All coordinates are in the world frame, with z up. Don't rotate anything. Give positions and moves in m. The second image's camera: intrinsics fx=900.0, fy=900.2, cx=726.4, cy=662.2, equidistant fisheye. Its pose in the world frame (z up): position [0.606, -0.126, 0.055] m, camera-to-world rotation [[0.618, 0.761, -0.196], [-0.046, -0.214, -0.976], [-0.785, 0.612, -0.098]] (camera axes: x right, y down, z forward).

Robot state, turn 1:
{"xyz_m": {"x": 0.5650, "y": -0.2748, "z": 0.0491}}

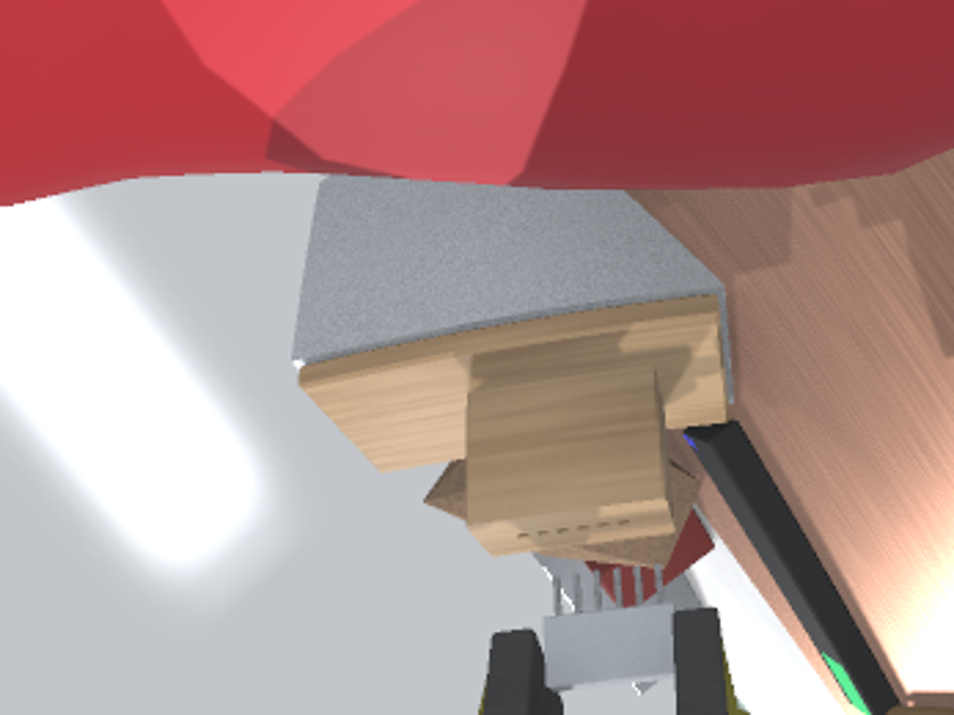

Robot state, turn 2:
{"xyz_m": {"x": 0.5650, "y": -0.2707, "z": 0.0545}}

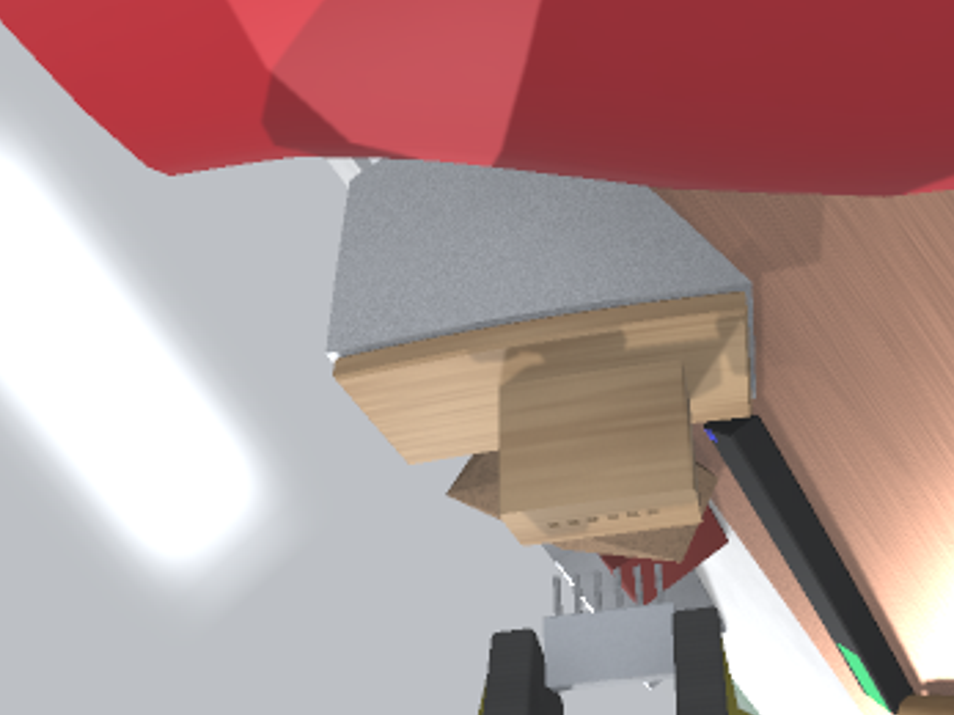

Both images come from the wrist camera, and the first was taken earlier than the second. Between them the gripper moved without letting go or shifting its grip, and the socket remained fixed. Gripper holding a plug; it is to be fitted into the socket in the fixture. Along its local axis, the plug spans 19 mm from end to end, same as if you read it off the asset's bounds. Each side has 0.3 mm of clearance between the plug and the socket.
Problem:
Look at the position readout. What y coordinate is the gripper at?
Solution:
-0.2707 m

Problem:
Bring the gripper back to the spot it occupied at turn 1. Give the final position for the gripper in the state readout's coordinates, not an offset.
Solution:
{"x": 0.5650, "y": -0.2748, "z": 0.0491}
